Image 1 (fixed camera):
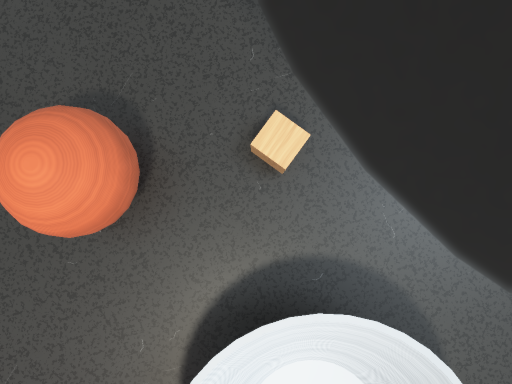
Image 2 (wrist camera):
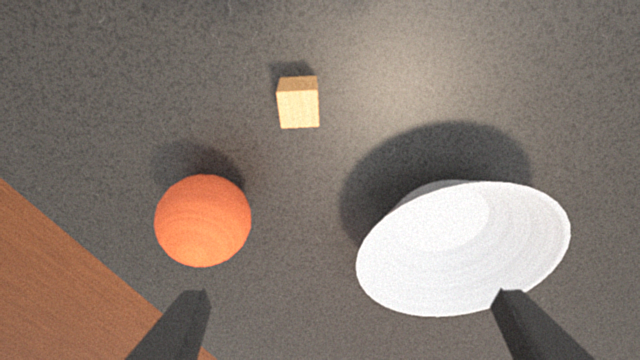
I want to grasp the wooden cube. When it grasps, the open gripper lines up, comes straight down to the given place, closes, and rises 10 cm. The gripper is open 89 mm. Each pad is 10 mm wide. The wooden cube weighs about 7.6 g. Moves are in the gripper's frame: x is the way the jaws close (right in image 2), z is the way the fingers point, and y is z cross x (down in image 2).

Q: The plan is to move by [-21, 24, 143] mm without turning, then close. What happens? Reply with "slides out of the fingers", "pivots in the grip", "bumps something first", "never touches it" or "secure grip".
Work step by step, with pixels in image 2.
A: Open fingertips: [239, 133] and [366, 133]
Their height above the table: 3 mm
Way in: clear.
Between the pads: nothing. They close 10 mm to the side of it.
Answer: never touches it
